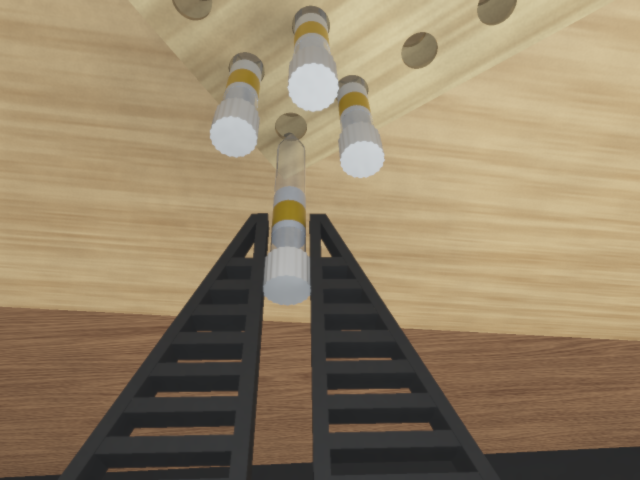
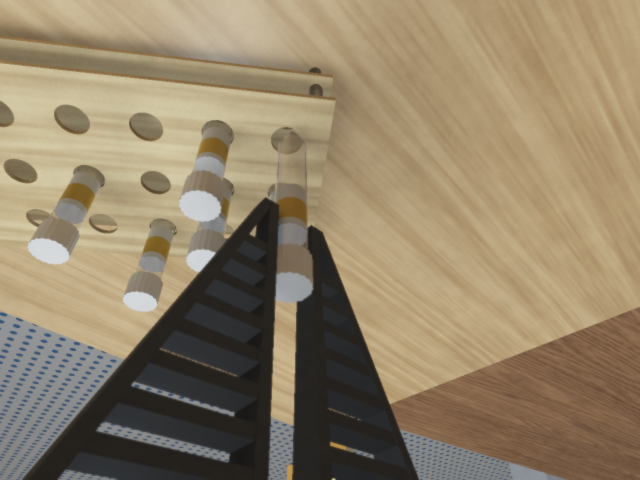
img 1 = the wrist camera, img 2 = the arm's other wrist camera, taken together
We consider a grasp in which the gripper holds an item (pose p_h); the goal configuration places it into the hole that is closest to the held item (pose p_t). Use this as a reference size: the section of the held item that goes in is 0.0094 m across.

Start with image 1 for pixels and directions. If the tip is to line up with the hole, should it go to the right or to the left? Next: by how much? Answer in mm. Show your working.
Tip at (291, 136), hole at (291, 127)
Gap along the axis ≈ 0.1 mm
Pushed straight in, it lands at (291, 136)
Its miss has a component of 1.0 px to the right
Scale that way ≈ 2.91 px/mm
Offset = 1.0 / 2.91 = 0.3 mm
So: Left, 0.3 mm

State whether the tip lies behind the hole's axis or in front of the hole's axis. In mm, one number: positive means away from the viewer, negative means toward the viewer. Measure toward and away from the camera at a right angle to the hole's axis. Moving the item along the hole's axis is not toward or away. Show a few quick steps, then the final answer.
Image 1: tip at (291, 136), hole at (291, 127)
Image 2: tip at (292, 134), hole at (286, 141)
Let g be the gap along the axis, d the offset away from image 1's camera, and s the offset to the right in image 1
s ≈ 0.3 mm
In image 1 it looks 3.2 mm out along the axis: 0.51 g + 0.86 d = 3.2
In image 2 it looks -2.5 mm out along the axis: 0.54 g - 0.66 d - 0.53 s = -2.5
Solving: g = 0.1 mm, d = 3.6 mm
So: 3.6

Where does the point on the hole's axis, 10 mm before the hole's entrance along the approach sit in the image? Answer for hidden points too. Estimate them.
(290, 143)

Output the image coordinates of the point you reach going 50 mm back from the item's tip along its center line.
(288, 238)

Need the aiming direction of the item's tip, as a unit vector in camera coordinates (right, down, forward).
[-0.03, -0.72, 0.69]

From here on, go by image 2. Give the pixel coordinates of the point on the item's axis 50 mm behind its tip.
(289, 235)

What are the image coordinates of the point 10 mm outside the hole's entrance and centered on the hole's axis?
(285, 157)

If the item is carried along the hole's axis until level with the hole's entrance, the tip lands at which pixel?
(292, 133)

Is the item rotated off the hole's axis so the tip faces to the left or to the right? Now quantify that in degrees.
0°
